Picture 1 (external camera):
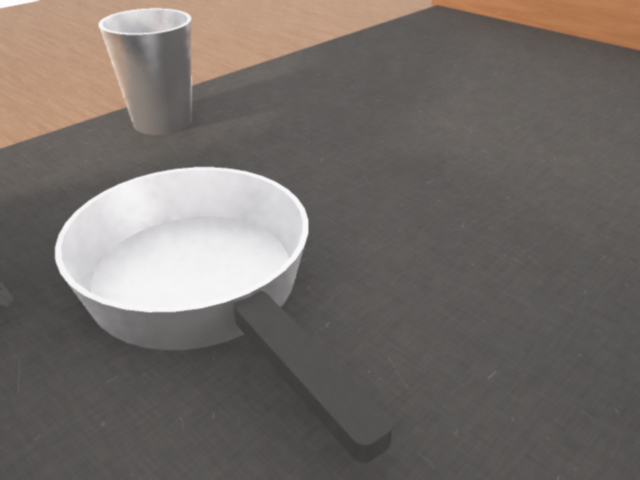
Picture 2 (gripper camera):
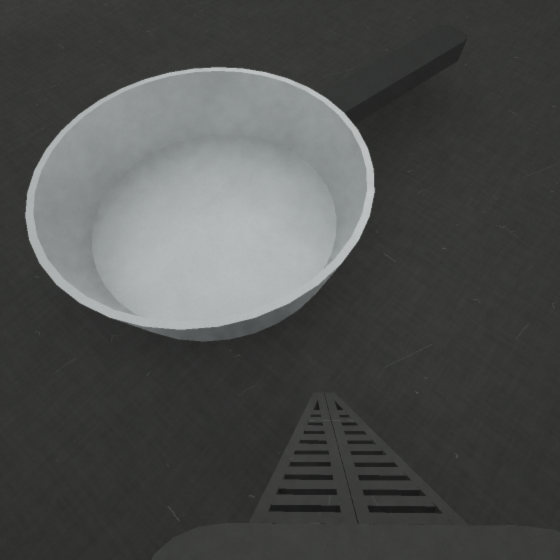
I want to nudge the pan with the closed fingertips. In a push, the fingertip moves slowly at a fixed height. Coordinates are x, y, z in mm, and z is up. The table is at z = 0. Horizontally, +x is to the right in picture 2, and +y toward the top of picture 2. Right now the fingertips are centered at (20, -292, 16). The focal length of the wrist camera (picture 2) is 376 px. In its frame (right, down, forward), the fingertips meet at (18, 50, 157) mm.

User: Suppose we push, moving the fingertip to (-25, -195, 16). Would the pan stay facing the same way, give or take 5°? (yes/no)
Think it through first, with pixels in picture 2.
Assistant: The push goes from (323, 400) to (231, 216).
In picture 2, it goes mostly up.
The center of mass is at (224, 200).
The push's line passes through the center of mass.
Pushing up, through the center of mass, slides it with almost no turn.
Answer: yes
